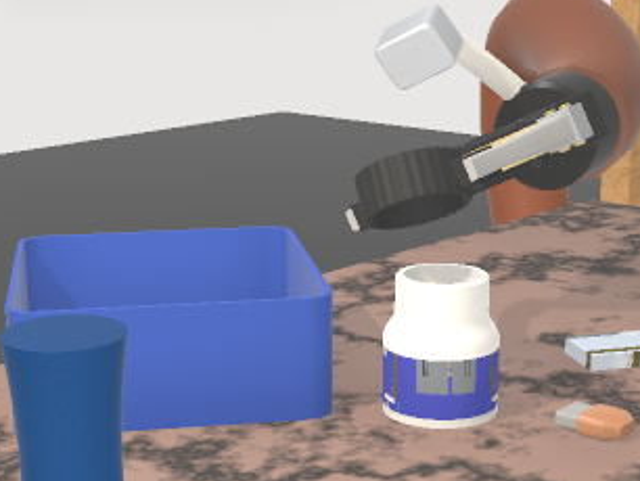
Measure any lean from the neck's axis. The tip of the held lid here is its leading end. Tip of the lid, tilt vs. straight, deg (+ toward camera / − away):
28°
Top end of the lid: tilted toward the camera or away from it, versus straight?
Away
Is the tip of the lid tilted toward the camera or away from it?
toward
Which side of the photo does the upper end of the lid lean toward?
The left.
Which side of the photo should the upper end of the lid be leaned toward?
The right.
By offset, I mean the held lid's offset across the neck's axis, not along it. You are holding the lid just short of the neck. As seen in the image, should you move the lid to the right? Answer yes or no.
Yes
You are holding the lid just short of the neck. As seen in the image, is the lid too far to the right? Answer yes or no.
No
